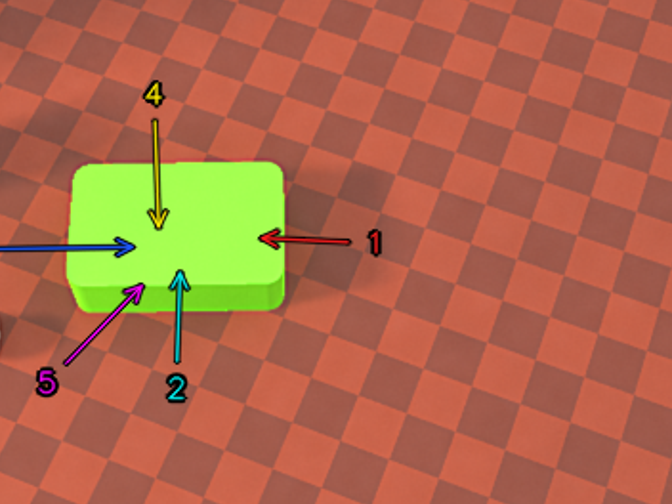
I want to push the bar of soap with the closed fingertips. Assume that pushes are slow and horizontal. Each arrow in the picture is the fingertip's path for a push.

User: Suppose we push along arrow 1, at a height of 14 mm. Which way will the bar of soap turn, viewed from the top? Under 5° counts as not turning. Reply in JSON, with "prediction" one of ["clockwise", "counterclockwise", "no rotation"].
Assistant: {"prediction": "no rotation"}

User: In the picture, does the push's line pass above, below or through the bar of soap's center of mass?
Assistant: Through it

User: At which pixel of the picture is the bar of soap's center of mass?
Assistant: [179, 237]

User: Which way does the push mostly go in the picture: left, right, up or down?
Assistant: left

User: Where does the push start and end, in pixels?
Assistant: From [348, 242] to [261, 238]
